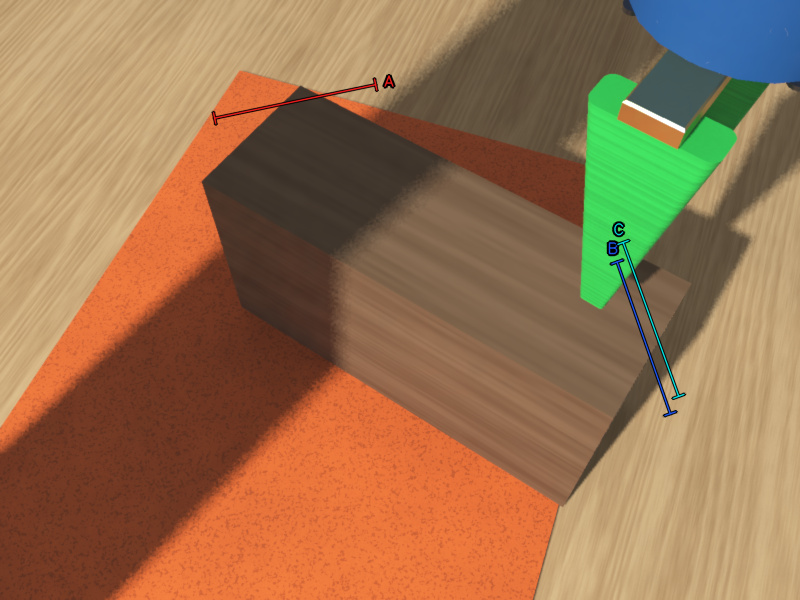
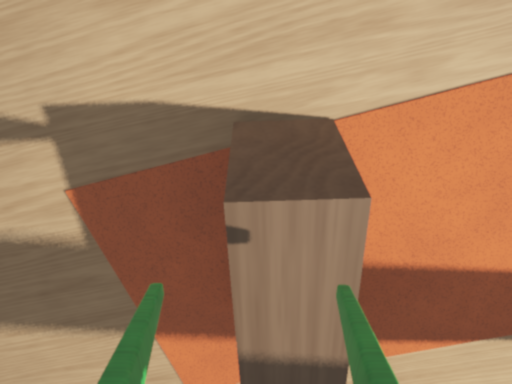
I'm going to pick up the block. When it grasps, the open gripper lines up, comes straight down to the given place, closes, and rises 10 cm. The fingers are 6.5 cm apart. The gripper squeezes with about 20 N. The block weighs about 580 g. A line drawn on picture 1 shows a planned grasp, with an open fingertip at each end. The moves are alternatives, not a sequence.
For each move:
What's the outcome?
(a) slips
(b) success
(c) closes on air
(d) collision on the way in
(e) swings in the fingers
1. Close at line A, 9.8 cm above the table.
c
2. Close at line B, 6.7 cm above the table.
a
